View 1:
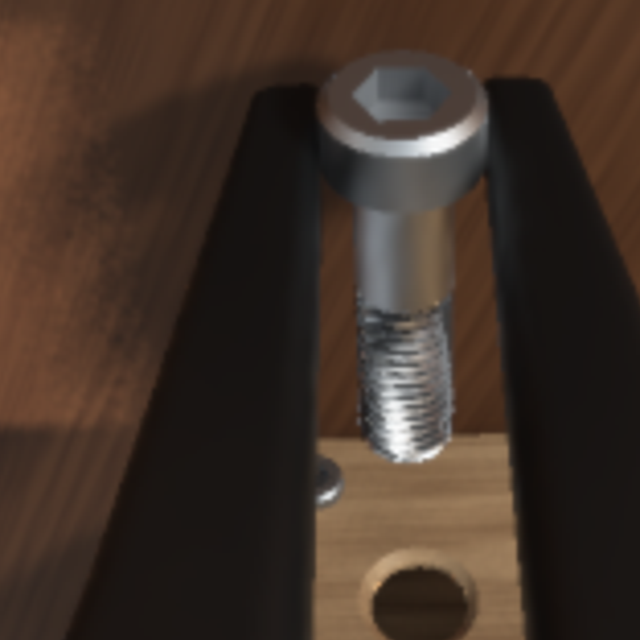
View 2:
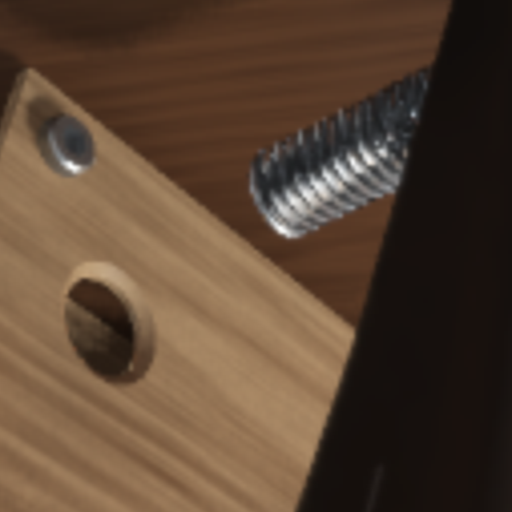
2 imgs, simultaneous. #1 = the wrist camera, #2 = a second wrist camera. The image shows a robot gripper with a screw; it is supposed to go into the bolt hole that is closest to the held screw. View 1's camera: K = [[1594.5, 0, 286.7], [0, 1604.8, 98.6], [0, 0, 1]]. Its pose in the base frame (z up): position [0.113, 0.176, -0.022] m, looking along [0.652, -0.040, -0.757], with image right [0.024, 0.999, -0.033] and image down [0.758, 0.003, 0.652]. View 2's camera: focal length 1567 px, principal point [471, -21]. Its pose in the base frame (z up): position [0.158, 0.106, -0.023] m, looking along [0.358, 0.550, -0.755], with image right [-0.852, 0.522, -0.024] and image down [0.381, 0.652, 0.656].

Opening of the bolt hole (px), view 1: [418, 599]
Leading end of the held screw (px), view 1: [405, 430]
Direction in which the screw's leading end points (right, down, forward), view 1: [0.05, 0.80, 0.60]
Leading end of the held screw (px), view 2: [276, 195]
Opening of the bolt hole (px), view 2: [110, 322]
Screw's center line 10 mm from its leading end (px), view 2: [375, 145]
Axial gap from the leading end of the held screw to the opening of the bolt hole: 17.7 mm
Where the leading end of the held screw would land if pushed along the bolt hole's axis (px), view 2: [121, 271]
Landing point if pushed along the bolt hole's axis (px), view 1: [415, 549]
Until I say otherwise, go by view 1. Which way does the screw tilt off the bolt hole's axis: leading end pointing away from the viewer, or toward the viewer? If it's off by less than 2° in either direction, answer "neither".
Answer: Toward
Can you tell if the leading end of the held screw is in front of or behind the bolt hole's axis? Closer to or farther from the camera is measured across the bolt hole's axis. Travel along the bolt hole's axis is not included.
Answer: Behind
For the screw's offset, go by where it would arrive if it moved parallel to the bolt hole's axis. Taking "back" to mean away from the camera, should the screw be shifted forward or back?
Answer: forward
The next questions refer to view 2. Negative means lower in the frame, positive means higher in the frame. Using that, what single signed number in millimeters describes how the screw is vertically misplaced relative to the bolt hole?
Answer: +3.4 mm
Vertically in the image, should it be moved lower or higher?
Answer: Lower
